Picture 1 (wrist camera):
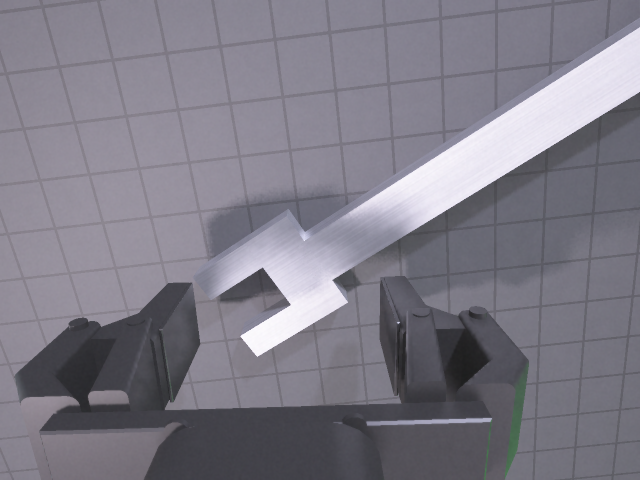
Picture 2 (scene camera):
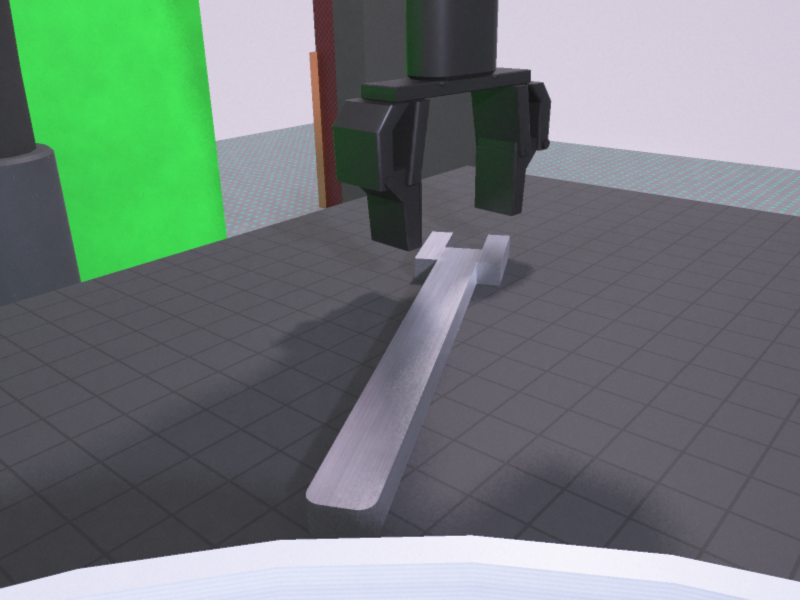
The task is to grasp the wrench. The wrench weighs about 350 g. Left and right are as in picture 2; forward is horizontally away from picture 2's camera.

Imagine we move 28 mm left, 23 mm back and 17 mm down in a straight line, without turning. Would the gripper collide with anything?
Yes
